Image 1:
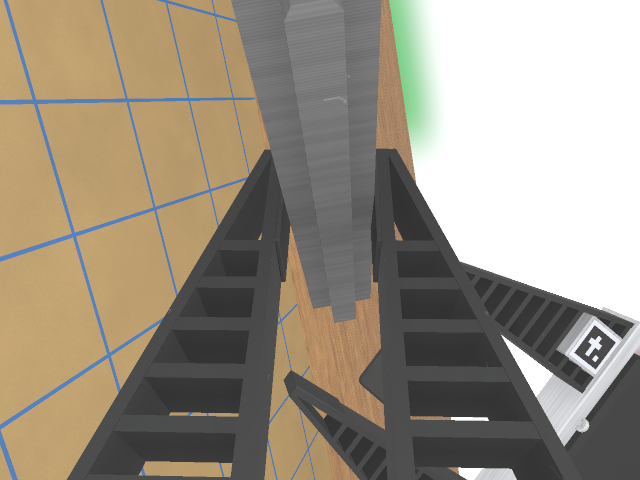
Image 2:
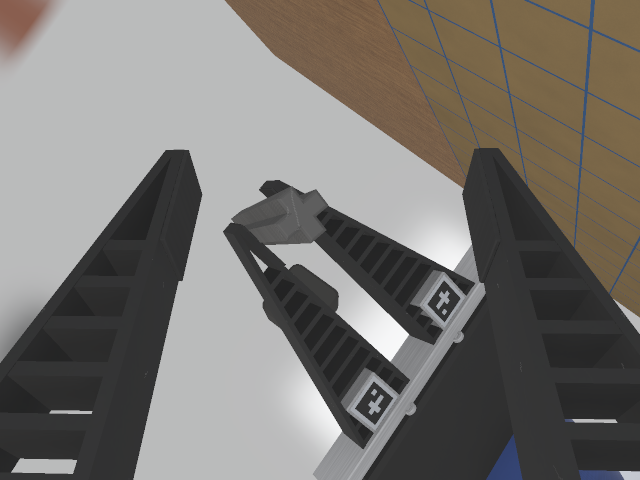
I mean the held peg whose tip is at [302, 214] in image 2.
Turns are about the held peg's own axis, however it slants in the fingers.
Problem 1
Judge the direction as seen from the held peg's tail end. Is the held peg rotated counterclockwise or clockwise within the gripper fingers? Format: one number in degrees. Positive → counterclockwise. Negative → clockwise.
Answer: 11

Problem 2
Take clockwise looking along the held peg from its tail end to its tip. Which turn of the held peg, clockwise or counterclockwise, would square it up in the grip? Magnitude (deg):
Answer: Clockwise, 11°
